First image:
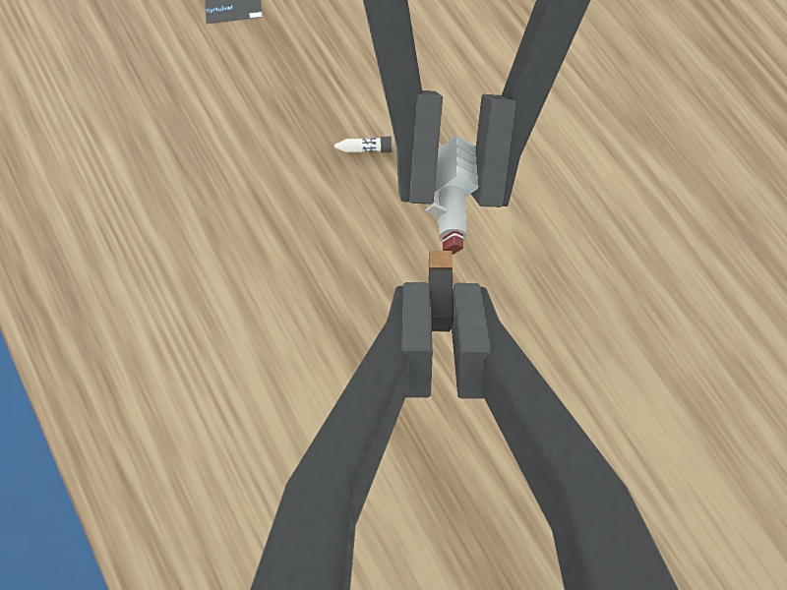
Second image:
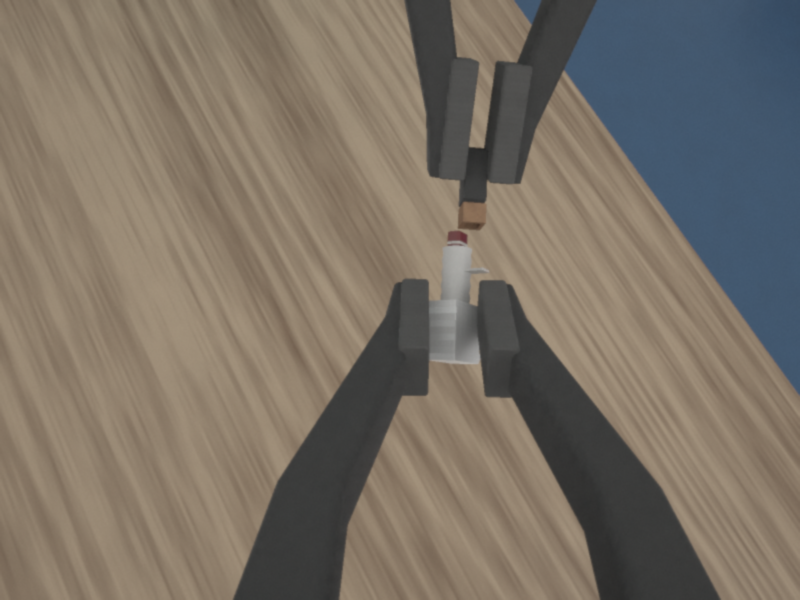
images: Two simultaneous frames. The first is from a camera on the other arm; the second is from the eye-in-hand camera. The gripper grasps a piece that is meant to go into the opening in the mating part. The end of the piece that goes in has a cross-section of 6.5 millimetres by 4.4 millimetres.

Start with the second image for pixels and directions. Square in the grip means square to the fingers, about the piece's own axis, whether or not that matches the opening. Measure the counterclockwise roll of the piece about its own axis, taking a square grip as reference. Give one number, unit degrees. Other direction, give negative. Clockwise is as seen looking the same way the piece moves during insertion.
+31
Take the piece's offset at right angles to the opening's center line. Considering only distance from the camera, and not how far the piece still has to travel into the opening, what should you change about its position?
Move it farther from the camera
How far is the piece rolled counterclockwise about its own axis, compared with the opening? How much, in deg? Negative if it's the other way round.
+37
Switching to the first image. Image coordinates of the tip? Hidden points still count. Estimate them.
(453, 249)
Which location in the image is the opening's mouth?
(440, 258)
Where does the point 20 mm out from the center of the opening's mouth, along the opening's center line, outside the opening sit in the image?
(439, 205)
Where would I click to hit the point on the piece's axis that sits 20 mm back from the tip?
(451, 198)
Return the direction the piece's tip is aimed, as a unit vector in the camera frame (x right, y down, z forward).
[-0.02, 0.89, -0.45]
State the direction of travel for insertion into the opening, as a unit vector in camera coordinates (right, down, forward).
[-0.02, 0.89, -0.45]
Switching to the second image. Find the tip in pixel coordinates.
(457, 233)
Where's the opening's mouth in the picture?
(471, 225)
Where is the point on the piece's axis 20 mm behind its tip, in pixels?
(455, 298)
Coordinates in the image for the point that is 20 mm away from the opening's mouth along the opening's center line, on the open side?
(469, 290)
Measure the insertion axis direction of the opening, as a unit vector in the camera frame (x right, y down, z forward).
[0.05, -0.99, 0.15]
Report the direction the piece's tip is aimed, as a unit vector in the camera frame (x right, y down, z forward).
[0.05, -0.99, 0.15]
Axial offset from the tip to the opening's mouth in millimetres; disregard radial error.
3 mm
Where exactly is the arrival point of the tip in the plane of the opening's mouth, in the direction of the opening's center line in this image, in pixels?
(458, 224)
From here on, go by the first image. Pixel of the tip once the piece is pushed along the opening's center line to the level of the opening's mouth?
(453, 257)
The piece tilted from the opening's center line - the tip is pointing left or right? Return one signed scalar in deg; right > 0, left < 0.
0
